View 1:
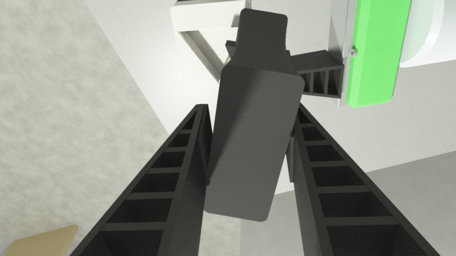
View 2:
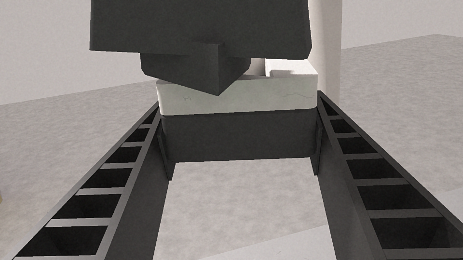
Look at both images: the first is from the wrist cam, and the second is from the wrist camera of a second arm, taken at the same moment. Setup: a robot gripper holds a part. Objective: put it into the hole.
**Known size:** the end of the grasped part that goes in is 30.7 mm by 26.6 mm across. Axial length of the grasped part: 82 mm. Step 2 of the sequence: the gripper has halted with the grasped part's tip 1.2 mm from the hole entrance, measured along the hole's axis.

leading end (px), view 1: (255, 61)
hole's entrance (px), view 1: (214, 48)
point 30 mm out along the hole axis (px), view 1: (207, 73)
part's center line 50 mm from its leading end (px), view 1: (251, 105)
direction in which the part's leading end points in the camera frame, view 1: [0.10, -0.50, 0.86]
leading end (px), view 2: (204, 78)
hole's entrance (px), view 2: (237, 64)
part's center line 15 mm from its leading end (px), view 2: (201, 17)
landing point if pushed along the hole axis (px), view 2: (204, 83)
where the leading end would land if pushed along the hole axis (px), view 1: (255, 60)
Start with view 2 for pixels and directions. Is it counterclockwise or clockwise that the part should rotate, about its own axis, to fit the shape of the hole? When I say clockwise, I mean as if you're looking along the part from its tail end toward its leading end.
counterclockwise
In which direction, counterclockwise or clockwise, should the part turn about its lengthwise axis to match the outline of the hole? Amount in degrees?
counterclockwise, 13 deg
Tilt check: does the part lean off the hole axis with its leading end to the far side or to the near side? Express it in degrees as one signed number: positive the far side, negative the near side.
-1
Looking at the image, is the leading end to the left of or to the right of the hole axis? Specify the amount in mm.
left, 9.6 mm
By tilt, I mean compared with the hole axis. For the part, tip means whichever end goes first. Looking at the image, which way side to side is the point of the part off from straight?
Left
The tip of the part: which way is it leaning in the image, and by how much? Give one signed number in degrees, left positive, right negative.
4°
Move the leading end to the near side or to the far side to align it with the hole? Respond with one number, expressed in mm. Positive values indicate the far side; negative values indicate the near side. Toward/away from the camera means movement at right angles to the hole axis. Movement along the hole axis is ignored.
+19.0
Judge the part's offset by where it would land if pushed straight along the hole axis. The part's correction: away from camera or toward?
Away from the camera.
